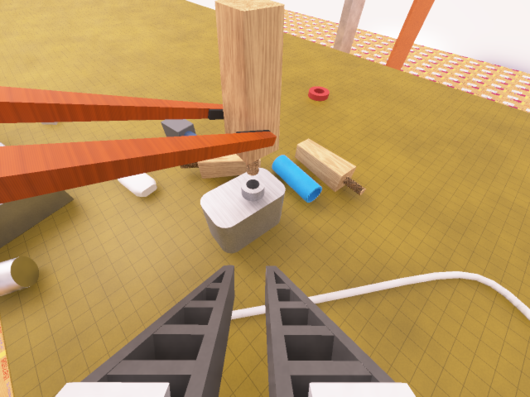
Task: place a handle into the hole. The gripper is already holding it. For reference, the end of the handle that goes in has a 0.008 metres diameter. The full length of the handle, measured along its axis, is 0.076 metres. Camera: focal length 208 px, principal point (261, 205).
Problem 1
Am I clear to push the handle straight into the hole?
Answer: Yes. It's lined up and straight, so guide it straight in.
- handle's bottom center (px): (252, 171)
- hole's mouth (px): (252, 184)
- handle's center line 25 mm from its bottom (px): (252, 136)
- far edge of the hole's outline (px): (252, 179)
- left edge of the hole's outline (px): (246, 184)
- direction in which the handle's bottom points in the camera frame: [-0.02, 0.60, 0.80]
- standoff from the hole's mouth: 11.9 mm
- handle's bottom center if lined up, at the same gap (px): (252, 171)
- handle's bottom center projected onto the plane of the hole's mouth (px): (252, 184)
